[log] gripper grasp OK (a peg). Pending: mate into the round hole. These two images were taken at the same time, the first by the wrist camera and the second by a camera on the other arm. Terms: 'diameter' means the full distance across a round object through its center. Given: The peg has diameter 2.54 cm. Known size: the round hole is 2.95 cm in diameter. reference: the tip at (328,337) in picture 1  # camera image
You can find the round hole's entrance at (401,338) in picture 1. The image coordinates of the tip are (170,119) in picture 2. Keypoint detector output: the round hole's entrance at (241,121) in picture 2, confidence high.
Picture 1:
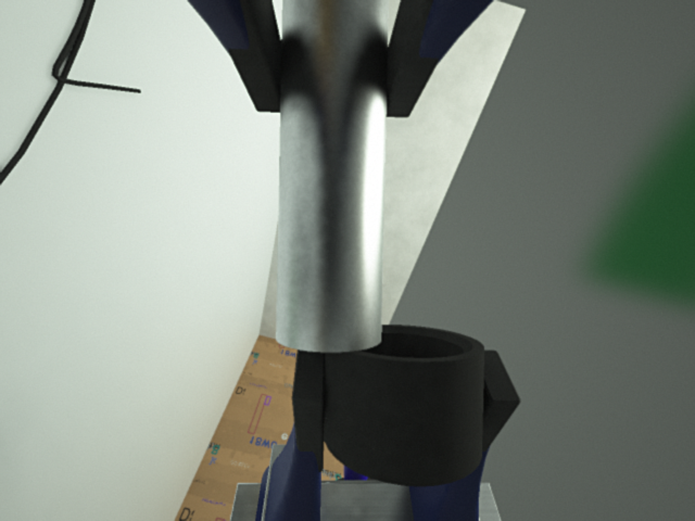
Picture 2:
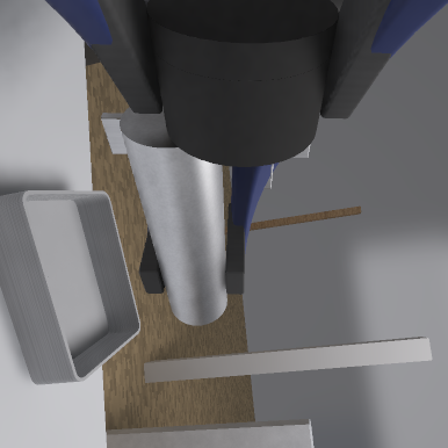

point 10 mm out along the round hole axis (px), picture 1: (402,298)
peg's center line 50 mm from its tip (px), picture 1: (333,131)
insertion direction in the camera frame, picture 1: [-0.02, 1.00, 0.00]
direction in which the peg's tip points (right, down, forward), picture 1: [-0.02, 1.00, 0.01]
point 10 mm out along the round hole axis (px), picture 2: (241,156)
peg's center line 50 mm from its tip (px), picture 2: (191,249)
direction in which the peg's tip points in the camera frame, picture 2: [0.03, -0.59, -0.81]
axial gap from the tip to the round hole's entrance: 0.03 cm
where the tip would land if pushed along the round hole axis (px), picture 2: (170,118)
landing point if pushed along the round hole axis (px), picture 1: (328,338)

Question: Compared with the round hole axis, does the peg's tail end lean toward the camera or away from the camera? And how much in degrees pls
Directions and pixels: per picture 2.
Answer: away, 0.6 deg

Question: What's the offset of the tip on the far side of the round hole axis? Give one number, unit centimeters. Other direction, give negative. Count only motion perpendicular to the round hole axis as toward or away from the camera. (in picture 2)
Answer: 0.28
